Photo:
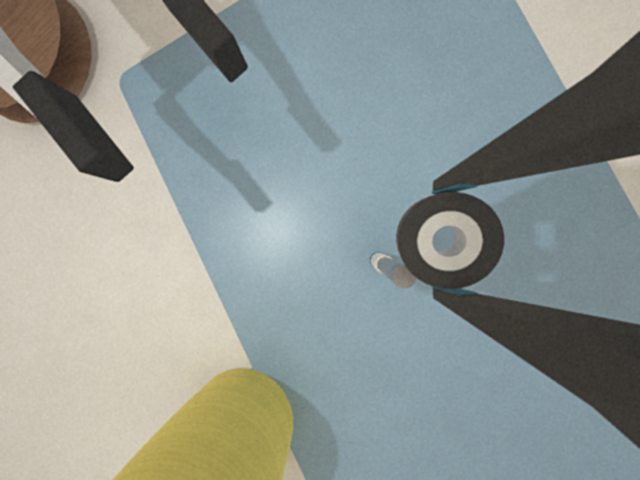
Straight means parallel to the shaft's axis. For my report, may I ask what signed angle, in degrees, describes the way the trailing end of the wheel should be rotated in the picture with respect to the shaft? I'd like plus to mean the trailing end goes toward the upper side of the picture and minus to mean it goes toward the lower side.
+5°

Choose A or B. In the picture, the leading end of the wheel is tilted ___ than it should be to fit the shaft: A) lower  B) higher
B

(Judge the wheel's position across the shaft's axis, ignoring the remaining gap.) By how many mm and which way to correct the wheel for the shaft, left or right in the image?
13 mm left

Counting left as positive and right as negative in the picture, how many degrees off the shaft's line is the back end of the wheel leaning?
7°

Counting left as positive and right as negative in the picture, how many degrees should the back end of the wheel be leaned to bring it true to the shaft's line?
-7°

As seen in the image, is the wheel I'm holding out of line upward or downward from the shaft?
upward
